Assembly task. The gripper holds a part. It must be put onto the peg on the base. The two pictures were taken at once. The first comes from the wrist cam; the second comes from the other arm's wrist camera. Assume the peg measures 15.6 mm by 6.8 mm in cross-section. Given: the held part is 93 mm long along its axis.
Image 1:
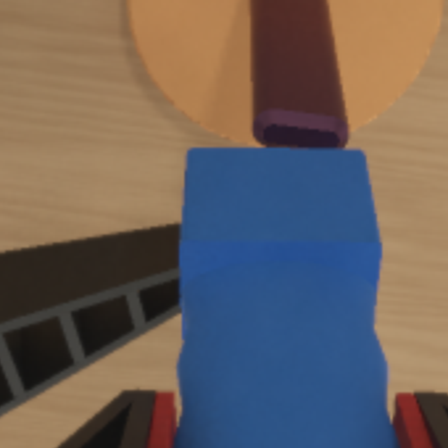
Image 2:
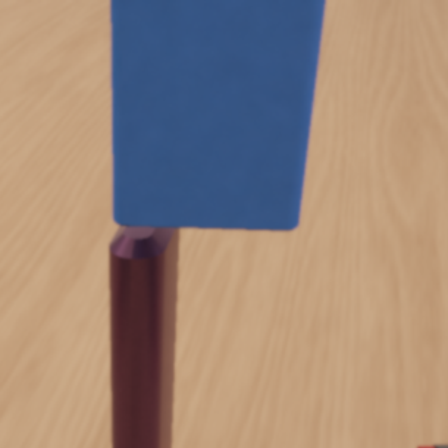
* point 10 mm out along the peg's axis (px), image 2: [146, 133]
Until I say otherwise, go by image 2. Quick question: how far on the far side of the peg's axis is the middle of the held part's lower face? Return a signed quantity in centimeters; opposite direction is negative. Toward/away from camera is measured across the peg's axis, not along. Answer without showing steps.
-0.45
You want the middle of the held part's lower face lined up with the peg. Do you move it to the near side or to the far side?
far side
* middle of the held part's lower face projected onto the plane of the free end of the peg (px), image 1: [273, 177]
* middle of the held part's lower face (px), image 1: [274, 199]
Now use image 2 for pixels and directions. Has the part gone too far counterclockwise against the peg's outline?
Yes
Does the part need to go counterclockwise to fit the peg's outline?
No
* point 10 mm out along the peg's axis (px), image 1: [304, 170]
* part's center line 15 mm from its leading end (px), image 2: [216, 33]
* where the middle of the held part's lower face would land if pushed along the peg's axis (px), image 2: [205, 233]
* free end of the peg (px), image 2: [145, 217]
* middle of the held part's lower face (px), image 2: [208, 178]
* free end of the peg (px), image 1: [301, 137]
